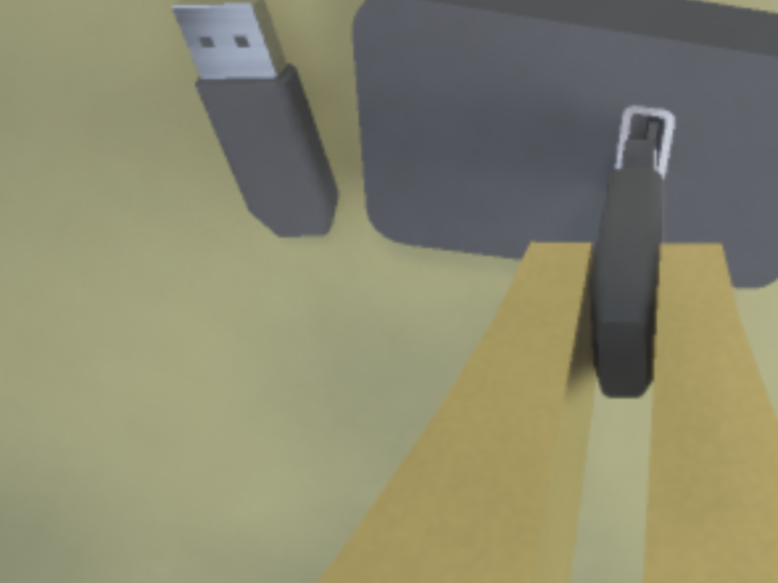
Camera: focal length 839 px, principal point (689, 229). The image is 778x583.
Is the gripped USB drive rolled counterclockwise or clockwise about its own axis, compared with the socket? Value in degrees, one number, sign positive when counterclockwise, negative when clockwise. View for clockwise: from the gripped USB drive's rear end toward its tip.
9
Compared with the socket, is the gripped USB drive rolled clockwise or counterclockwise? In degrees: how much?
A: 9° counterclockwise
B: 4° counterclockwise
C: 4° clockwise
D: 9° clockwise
A
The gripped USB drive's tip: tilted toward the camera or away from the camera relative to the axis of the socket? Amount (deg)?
Away, 9°
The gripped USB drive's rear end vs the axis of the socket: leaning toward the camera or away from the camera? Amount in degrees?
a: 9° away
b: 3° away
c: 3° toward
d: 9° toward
d
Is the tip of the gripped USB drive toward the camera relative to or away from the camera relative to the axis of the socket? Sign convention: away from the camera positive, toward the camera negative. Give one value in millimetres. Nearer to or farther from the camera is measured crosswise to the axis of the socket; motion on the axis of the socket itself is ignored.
-0.3
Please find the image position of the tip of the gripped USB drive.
(641, 178)
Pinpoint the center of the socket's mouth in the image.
(643, 151)
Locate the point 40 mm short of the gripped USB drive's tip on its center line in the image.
(624, 344)
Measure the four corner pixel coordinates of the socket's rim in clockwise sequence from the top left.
(631, 112), (667, 117), (654, 188), (621, 183)
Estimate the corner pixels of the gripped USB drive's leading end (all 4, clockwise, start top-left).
(624, 139), (656, 139), (657, 216), (626, 215)
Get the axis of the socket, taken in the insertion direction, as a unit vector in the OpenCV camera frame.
[0.00, -0.61, 0.79]
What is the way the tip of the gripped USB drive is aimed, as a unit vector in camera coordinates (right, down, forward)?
[-0.01, -0.47, 0.88]
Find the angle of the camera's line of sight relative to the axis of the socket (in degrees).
32°
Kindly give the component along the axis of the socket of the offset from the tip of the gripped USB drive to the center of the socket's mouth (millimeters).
7.7 mm
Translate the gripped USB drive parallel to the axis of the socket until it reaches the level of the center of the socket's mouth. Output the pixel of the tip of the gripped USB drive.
(643, 149)
